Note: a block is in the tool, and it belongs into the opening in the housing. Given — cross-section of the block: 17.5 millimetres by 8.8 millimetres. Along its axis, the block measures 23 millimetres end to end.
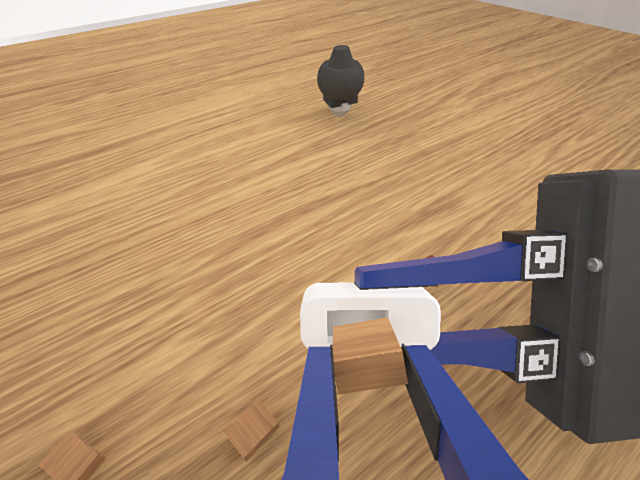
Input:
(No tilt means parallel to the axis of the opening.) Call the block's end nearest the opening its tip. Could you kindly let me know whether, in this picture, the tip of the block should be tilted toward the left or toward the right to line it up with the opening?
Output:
The tip should be tilted toward the left.

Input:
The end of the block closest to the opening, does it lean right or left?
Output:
It leans right.

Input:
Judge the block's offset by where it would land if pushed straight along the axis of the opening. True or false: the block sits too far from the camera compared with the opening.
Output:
True

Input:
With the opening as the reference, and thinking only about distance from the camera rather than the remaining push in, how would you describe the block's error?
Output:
Further from the camera than the target

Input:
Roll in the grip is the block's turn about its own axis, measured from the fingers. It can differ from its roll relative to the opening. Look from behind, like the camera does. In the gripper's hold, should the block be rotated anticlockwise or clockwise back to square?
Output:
It should be rotated clockwise by 11 degrees.

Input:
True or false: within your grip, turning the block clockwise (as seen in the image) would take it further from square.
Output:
False

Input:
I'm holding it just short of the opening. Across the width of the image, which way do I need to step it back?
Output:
To the left.

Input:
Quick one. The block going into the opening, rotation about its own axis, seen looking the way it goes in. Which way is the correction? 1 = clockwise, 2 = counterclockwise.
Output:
1

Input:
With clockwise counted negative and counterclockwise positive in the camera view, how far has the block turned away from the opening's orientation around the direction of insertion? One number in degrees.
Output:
+11°
